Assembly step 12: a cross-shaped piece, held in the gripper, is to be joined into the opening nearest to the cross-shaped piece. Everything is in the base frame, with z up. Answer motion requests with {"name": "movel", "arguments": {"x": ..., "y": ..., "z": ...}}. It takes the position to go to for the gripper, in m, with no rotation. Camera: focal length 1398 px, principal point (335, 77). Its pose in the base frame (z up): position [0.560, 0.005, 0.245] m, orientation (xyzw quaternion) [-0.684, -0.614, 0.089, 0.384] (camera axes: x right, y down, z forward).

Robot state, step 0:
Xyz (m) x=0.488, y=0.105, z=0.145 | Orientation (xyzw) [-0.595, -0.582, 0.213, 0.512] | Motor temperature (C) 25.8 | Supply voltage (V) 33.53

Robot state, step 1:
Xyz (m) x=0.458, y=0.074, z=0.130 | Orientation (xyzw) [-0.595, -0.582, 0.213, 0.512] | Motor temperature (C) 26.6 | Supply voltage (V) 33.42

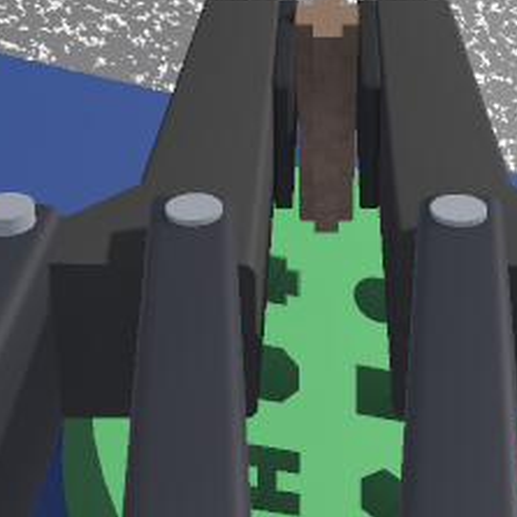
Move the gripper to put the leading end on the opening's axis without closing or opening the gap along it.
{"name": "movel", "arguments": {"x": 0.454, "y": 0.075, "z": 0.130}}
